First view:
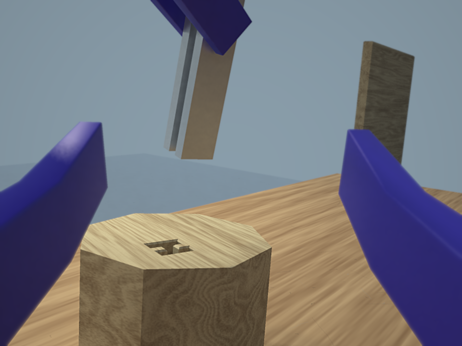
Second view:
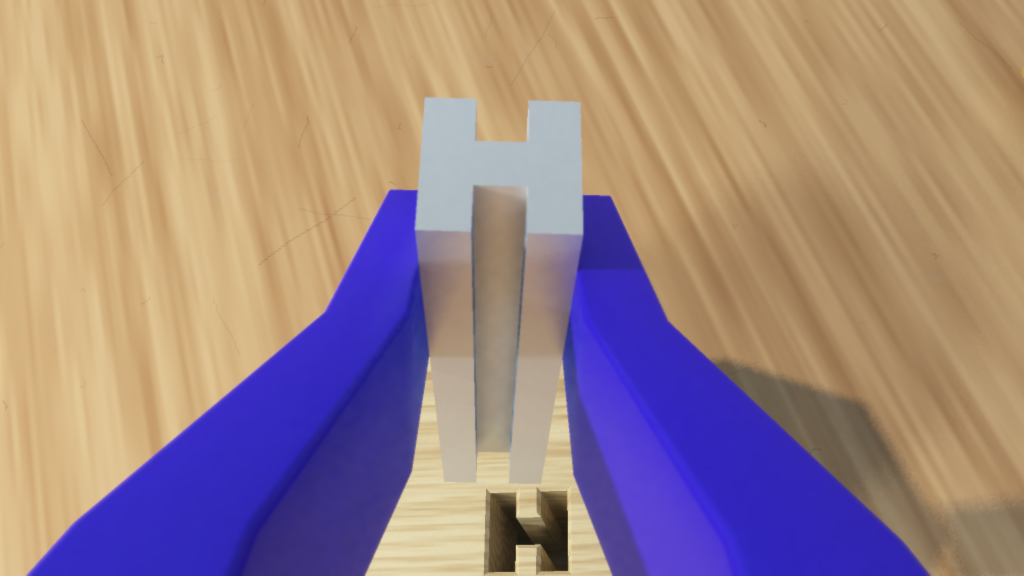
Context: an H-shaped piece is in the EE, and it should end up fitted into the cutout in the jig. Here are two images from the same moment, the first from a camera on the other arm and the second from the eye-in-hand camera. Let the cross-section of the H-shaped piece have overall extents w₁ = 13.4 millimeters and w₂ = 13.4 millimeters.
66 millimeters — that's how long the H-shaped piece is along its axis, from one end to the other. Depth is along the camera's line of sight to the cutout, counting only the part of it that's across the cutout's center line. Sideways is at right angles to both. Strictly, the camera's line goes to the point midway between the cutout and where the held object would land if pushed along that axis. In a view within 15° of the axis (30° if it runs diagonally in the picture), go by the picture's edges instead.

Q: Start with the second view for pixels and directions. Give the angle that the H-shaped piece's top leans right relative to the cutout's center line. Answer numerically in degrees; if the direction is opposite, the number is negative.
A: 10

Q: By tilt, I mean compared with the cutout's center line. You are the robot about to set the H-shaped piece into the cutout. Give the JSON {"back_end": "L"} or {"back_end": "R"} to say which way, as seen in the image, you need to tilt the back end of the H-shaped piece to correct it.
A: {"back_end": "L"}

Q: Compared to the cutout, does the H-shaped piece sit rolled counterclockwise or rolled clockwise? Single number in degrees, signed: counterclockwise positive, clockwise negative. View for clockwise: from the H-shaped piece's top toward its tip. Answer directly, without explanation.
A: 0

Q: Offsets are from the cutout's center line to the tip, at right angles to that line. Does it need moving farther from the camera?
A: No.

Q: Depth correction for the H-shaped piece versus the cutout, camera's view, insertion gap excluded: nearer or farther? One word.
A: nearer
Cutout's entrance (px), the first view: [170, 246]
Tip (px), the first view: [187, 153]
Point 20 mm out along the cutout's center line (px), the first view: [172, 194]
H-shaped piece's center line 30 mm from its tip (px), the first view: [203, 71]
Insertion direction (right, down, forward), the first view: [-0.07, 0.98, 0.16]
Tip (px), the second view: [493, 437]
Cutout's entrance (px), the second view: [527, 530]
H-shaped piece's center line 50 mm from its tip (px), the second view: [498, 259]
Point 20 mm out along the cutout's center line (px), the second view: [508, 500]
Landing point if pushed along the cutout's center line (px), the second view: [530, 499]
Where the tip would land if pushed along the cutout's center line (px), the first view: [183, 245]

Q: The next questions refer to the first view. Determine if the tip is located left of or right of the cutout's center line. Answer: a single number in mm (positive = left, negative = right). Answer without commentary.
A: -5

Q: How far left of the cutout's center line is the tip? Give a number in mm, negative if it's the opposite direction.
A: -5
